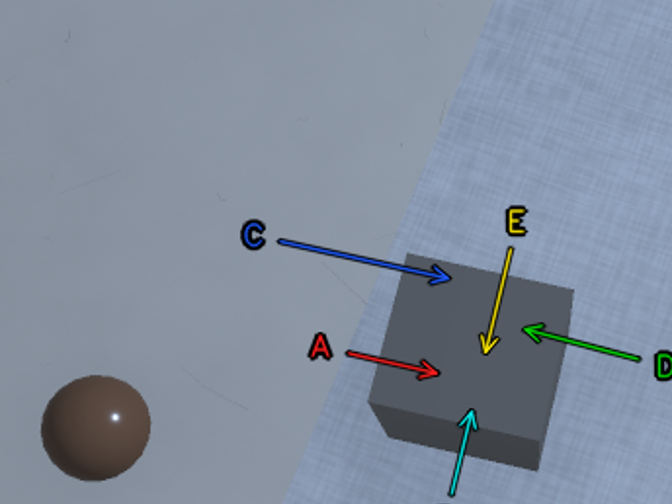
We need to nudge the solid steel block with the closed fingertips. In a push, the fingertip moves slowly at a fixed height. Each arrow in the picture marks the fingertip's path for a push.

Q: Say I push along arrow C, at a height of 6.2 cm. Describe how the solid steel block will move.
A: It slides, and turns clockwise by about 25° (seen from above).

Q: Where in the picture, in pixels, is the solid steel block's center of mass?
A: (475, 368)

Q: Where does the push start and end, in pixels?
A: From (279, 241) to (447, 278)
